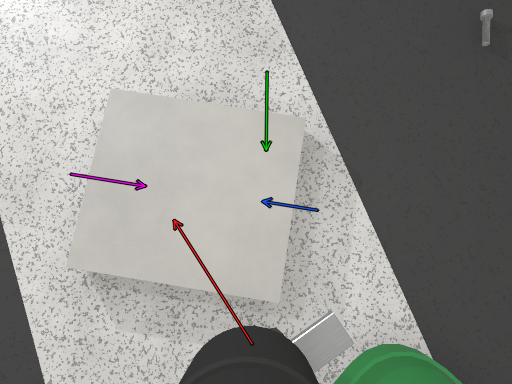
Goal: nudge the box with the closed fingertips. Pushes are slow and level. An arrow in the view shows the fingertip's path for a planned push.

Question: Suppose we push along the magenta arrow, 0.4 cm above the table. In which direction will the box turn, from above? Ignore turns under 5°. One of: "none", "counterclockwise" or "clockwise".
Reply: none
